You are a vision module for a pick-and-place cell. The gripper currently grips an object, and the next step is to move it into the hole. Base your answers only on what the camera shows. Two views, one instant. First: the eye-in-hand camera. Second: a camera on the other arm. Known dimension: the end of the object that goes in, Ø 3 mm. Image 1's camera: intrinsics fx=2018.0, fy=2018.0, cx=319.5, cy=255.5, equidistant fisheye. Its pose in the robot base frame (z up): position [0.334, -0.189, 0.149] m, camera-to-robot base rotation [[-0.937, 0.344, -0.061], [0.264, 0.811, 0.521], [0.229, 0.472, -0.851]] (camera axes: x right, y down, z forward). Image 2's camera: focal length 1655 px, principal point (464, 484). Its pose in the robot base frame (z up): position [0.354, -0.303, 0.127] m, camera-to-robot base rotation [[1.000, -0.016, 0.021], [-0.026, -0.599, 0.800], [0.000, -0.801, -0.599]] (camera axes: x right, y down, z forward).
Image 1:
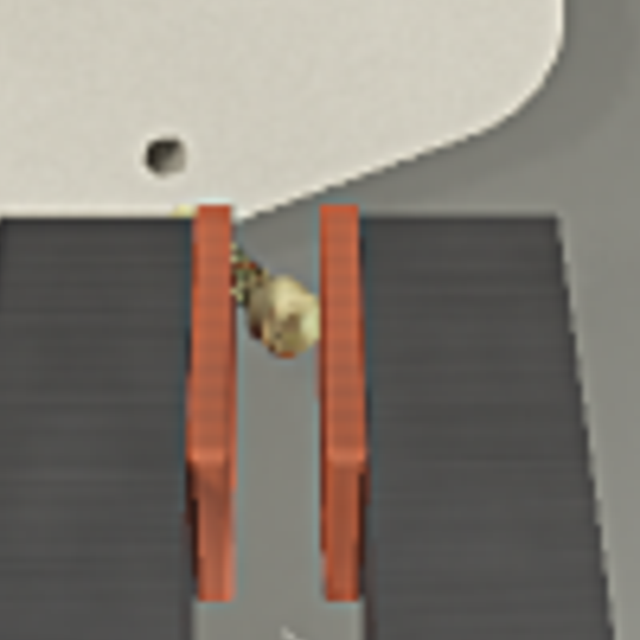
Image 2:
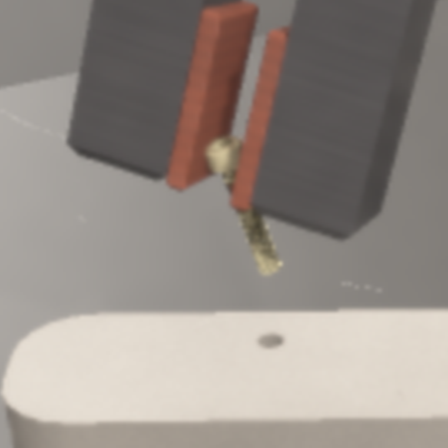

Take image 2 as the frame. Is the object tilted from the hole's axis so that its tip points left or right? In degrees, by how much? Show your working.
Tip at (270, 268)
10 mm back along its center line: (243, 198)
If it were straight, that would be at (265, 196)
The difference has a component of 21.8 px left
At about 8.21 px/mm, that's 21.8 / 8.21 = 2.7 mm
Its back end leans asin(2.7 / 10) = 16° that way, so its tip points right
Final answer: 16 deg right
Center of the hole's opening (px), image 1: (166, 157)
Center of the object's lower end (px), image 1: (179, 223)
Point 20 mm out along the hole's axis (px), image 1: (215, 284)
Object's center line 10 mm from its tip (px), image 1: (244, 281)
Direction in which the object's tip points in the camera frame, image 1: [-0.49, -0.40, 0.78]
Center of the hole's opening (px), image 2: (270, 340)
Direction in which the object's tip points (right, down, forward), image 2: [0.27, 0.79, 0.54]
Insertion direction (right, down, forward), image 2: [0.00, 0.80, 0.60]
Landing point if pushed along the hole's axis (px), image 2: (276, 341)
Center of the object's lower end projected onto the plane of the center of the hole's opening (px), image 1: (155, 158)
